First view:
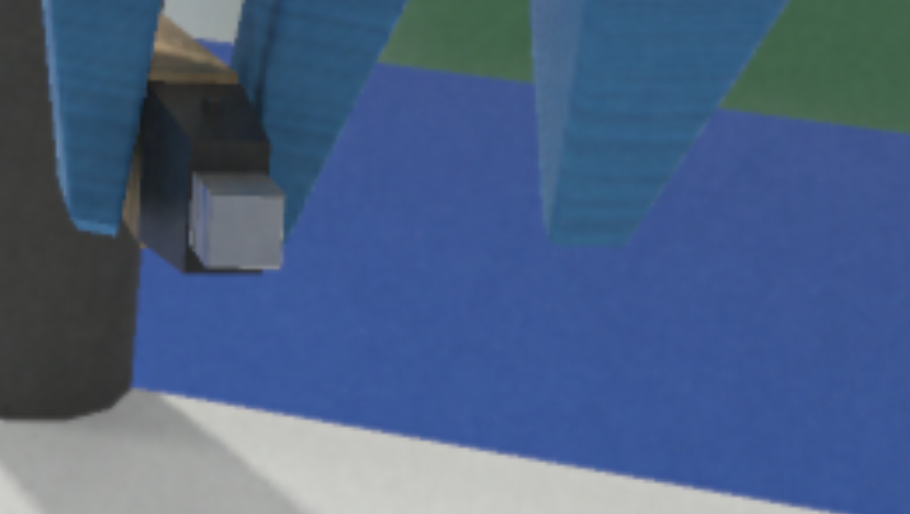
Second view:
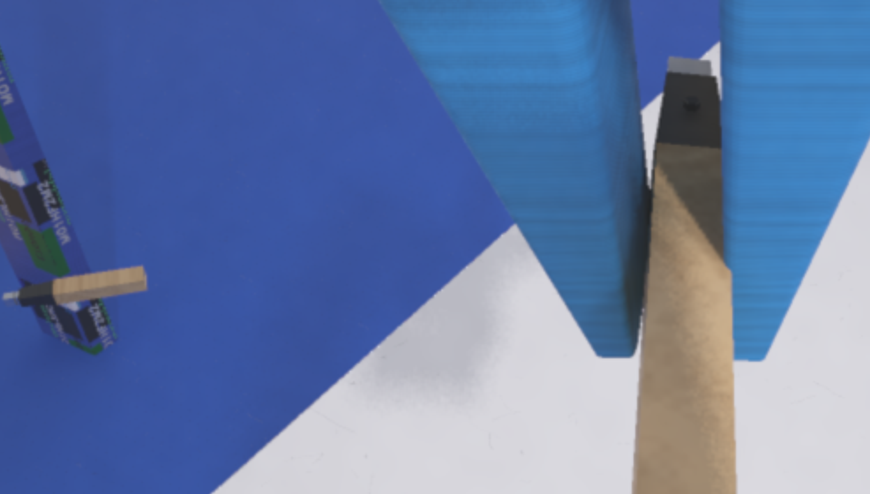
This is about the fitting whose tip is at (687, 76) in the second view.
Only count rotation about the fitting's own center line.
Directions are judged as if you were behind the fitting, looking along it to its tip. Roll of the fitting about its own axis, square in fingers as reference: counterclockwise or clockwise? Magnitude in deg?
8 deg clockwise
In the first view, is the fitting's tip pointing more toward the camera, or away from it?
toward
